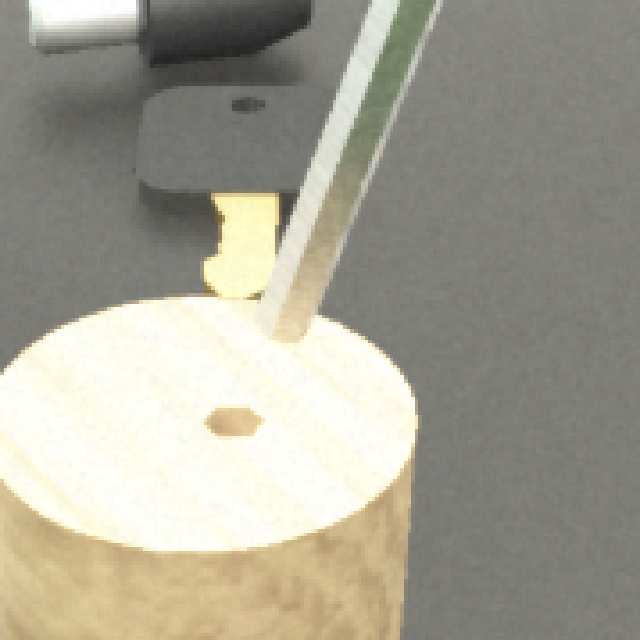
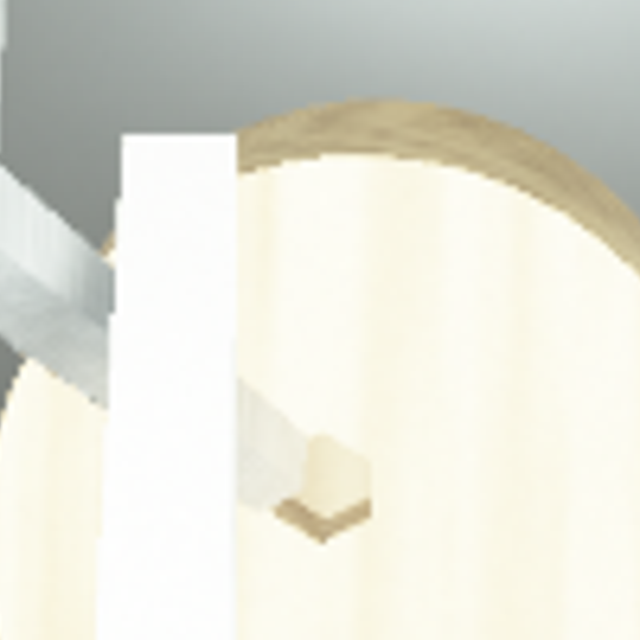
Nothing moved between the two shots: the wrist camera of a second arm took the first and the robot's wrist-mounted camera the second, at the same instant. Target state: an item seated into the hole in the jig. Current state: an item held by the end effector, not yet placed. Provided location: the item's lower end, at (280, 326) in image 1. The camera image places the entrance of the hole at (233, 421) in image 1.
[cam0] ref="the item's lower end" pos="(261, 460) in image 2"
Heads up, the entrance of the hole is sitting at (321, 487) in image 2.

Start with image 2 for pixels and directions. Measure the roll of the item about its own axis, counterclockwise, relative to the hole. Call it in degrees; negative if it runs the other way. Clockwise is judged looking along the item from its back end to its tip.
1

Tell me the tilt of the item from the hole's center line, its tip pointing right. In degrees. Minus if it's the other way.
5

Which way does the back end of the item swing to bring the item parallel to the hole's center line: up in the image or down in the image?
down

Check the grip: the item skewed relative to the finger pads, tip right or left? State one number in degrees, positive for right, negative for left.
9

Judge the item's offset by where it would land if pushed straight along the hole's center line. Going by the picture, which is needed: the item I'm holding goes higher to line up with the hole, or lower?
lower
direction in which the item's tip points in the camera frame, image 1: [-0.14, 0.59, 0.80]
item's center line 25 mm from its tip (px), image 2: (166, 387)
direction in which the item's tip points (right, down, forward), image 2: [0.15, 0.34, 0.93]
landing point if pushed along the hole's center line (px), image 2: (275, 417)
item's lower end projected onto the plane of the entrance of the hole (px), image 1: (278, 431)
